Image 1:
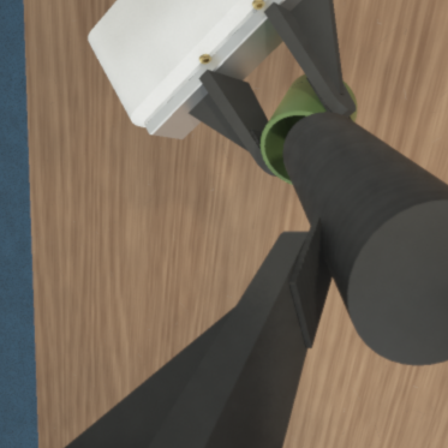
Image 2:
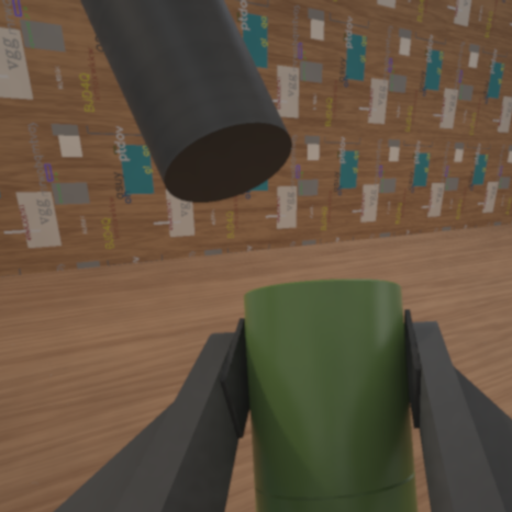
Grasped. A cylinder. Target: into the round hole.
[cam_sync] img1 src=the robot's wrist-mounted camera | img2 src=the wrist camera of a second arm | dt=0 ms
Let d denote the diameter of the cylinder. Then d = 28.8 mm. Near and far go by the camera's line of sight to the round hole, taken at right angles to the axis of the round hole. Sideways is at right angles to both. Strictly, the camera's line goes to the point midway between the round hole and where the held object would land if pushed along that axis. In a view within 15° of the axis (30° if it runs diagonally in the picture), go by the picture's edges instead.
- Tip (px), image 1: (327, 154)
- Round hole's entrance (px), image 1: (303, 151)
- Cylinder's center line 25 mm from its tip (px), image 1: (341, 171)
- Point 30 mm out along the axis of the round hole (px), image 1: (289, 187)
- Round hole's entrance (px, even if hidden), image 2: (323, 291)
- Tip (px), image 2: (231, 166)
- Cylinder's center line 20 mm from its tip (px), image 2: (194, 87)
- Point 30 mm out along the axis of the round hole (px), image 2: (314, 154)
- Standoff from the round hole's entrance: 28.8 mm
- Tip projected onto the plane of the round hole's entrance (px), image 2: (238, 297)
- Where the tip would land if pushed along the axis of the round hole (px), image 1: (337, 123)
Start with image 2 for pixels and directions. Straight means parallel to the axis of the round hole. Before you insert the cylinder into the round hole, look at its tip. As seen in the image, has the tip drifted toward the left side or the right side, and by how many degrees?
The right side, 21 degrees
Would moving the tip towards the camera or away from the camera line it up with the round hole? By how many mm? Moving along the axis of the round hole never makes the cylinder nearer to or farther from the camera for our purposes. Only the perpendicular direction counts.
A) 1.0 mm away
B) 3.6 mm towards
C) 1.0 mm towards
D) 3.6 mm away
B
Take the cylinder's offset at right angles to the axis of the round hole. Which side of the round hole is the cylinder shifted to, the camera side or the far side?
The far side, 3.6 mm.
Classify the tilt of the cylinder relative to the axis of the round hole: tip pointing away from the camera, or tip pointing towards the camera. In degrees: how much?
Towards, 6°
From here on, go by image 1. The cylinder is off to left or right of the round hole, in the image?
Right
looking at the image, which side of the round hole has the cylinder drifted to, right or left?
right
